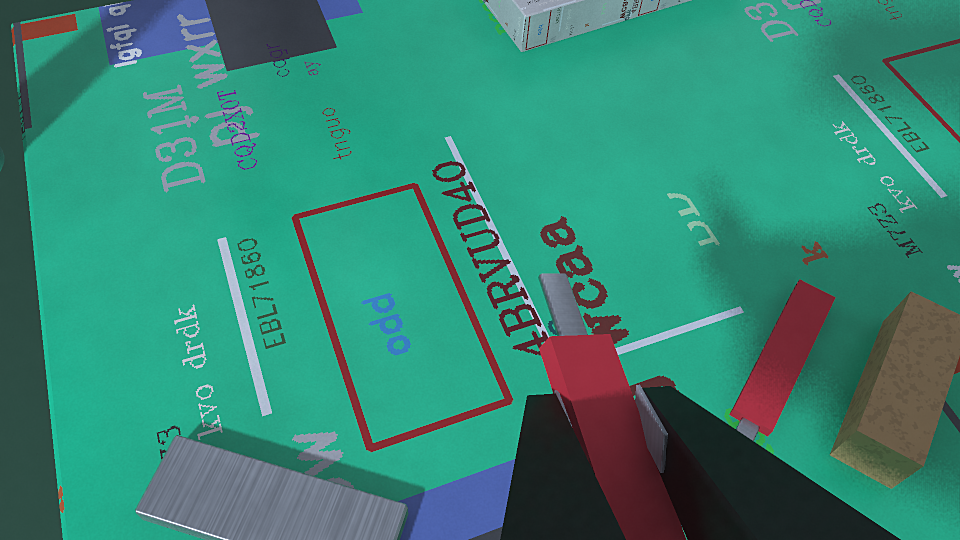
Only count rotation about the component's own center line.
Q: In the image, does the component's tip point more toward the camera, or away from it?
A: Away
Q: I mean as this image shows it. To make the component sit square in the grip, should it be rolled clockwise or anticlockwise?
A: Anticlockwise
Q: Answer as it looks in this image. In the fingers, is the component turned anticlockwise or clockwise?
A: Clockwise
